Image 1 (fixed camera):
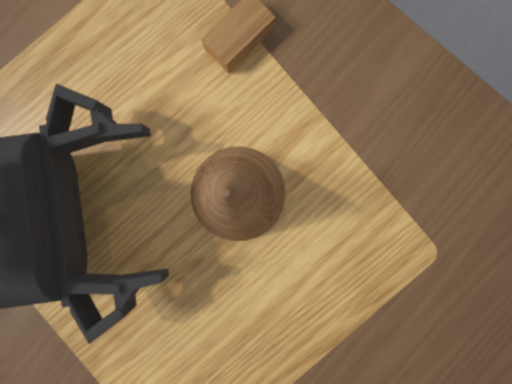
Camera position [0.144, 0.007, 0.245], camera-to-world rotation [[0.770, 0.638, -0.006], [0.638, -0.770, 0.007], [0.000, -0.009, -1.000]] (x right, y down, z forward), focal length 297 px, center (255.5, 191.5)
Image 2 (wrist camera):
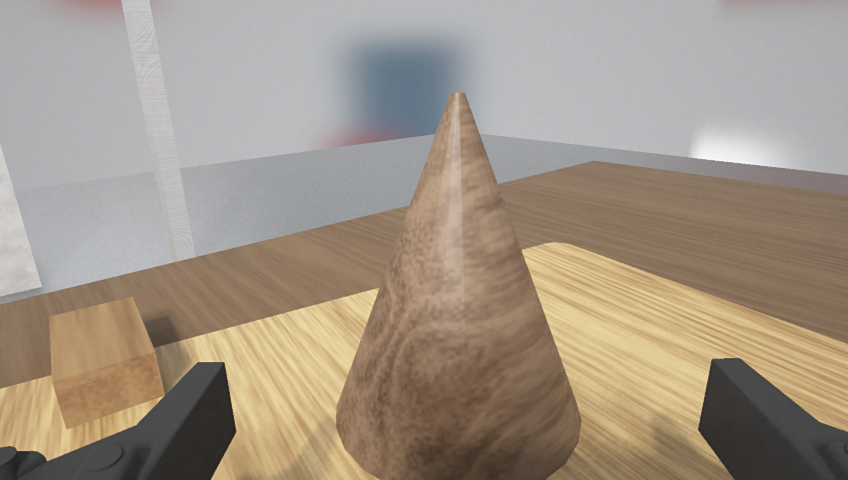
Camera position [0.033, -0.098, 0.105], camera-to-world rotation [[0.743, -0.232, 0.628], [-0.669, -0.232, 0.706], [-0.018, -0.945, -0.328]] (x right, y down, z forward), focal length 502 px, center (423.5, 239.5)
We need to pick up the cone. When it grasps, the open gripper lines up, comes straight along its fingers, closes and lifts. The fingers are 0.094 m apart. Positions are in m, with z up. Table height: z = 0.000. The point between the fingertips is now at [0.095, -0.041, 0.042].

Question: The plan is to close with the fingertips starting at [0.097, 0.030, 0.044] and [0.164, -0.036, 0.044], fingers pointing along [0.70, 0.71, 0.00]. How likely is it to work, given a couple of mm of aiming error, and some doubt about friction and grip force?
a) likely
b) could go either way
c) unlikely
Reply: a
